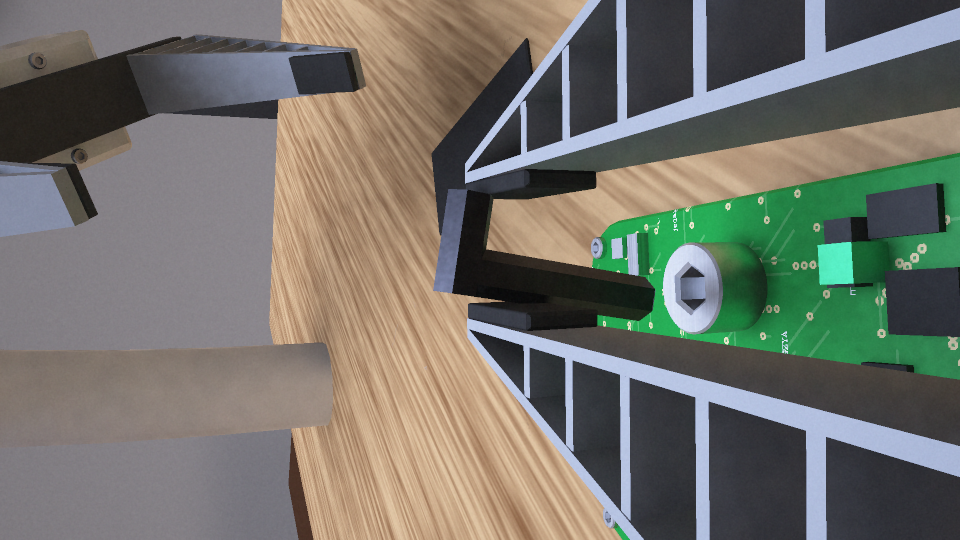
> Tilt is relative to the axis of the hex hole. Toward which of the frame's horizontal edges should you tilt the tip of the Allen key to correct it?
Toward the top edge
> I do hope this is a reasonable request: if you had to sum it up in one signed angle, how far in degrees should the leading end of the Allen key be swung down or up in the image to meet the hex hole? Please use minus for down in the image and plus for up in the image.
+10°
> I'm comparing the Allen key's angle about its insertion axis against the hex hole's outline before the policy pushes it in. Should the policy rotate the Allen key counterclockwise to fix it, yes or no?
Yes.
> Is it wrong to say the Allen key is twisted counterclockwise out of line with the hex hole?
Yes
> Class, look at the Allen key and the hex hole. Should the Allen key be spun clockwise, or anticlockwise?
anticlockwise
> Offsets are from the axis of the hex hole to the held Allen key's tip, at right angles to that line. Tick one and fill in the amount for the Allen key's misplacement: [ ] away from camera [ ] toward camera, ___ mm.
Toward camera, 2.5 mm
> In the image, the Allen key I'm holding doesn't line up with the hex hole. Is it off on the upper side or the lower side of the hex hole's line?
lower
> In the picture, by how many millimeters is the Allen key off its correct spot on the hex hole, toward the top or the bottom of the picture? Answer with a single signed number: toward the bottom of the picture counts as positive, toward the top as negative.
+1.5 mm
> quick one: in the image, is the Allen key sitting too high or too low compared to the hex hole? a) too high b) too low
b
